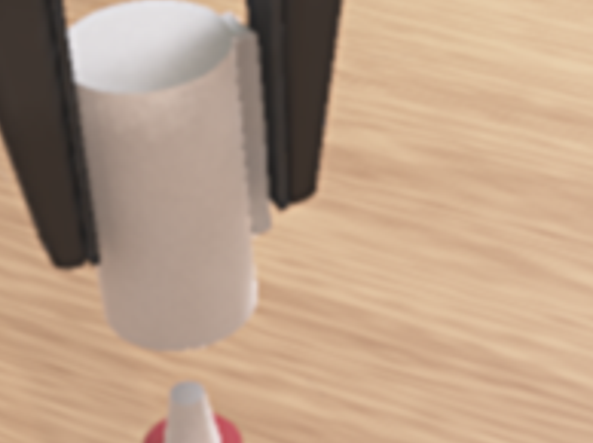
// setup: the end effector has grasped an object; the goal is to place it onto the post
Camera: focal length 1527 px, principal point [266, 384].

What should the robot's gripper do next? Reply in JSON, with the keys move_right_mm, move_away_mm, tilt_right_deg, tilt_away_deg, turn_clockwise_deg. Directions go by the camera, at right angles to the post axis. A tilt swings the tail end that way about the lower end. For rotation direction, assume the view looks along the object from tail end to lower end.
{"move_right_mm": -0.3, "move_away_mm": -8.7, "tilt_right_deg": 2, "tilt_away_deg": 0, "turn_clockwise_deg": 0}

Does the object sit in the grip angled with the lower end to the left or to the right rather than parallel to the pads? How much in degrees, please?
Right, 2°

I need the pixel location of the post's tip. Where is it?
[186, 392]

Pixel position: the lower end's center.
[180, 301]

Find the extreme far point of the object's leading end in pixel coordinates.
[175, 254]

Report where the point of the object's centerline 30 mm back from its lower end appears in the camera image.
[147, 64]

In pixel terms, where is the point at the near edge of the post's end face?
[187, 404]

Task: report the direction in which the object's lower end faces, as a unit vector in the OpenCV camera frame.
[0.07, 0.73, 0.68]

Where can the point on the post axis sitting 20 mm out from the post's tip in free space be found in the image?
[171, 245]

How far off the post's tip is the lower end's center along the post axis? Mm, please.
5.6 mm

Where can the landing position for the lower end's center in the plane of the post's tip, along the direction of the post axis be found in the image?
[184, 340]
